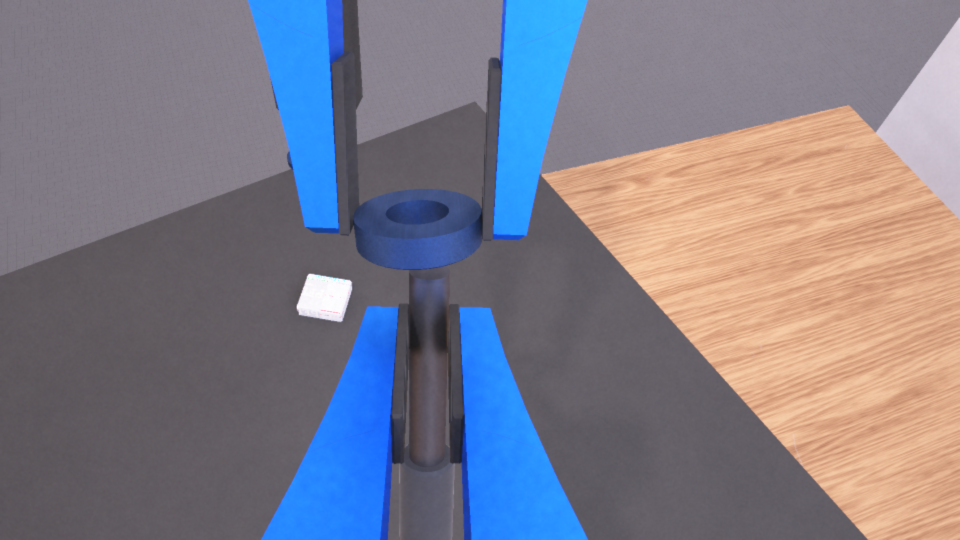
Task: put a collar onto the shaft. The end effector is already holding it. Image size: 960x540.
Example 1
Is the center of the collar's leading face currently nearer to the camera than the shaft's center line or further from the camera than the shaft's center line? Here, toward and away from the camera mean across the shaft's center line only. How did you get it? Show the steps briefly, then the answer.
Leading end at (419, 242), shaft at (429, 270)
Gap along the axis ≈ 5.9 mm
Pushed straight on, it lands at (419, 273)
Its miss has a component of 3.2 px nearer to the camera
Scale that way ≈ 2.58 px/mm
Offset = 3.2 / 2.58 = 1.2 mm
Answer: Nearer
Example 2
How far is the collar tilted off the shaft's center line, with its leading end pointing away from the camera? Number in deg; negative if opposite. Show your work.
Leading end at (419, 242)
10 mm back along its center line: (415, 184)
If it were straight, that would be at (419, 184)
The difference has a component of 0.5 px nearer to the camera
At about 2.05 px/mm, that's 0.5 / 2.05 = 0.2 mm
Its tail end leans asin(0.2 / 10) = 1° that way, so its leading end points further from the camera
Answer: 1
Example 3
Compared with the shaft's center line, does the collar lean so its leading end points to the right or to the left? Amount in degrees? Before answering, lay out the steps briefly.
Leading end at (419, 242)
10 mm back along its center line: (415, 184)
If it were straight, that would be at (419, 184)
The difference has a component of 4.2 px to the left
At about 6.31 px/mm, that's 4.2 / 6.31 = 0.7 mm
Its tail end leans asin(0.7 / 10) = 4° that way, so its leading end points to the right
Answer: Right, 4°
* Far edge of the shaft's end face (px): (429, 262)
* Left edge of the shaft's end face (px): (409, 270)
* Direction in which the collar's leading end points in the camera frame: [0.03, 0.88, 0.47]
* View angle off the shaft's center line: 64°
